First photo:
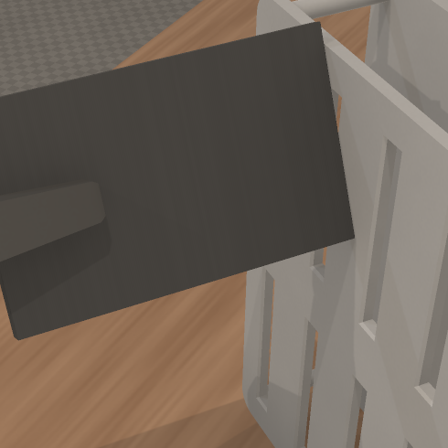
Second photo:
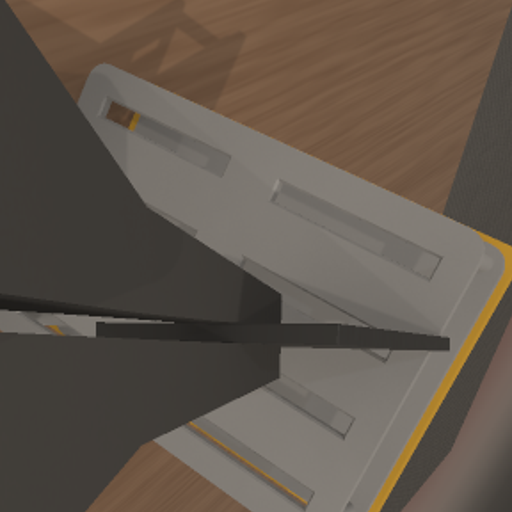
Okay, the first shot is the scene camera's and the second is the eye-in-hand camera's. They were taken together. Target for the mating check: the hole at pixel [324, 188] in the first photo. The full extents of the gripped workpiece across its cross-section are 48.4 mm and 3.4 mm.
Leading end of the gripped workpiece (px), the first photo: [334, 132]
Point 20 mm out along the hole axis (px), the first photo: [248, 210]
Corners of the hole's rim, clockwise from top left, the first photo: [326, 86], [340, 98], [322, 279], [310, 266]
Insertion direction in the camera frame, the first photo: [0.91, -0.29, 0.29]
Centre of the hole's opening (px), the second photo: [309, 306]
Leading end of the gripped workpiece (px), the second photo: [356, 342]
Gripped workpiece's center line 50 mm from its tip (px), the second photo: [279, 337]
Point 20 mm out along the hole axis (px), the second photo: [279, 301]
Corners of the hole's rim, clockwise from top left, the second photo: [242, 257], [394, 340], [384, 360], [233, 275]
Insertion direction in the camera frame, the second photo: [0.49, 0.00, 0.87]
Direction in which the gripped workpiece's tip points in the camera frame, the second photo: [0.49, 0.00, 0.87]
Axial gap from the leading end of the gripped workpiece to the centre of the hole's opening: 0.02 cm
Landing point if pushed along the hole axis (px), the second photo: [356, 342]
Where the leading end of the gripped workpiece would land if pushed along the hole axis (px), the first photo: [335, 132]
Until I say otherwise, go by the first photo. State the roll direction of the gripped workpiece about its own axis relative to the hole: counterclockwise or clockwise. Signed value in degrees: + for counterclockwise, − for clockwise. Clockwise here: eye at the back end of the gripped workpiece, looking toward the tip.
27.3
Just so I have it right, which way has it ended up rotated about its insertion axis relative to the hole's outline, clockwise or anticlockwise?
Anticlockwise
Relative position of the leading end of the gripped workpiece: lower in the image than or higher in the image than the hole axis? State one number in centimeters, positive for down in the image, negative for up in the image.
-1.16
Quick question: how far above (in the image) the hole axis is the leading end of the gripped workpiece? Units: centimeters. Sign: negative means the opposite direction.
1.16
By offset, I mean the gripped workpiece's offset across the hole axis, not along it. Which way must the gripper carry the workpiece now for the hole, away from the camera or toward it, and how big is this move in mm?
Away from the camera, 12.1 mm.
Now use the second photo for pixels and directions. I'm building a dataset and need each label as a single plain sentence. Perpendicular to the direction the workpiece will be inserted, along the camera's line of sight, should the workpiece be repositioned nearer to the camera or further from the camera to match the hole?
It should be repositioned further from the camera.
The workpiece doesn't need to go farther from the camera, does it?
Yes, it does.
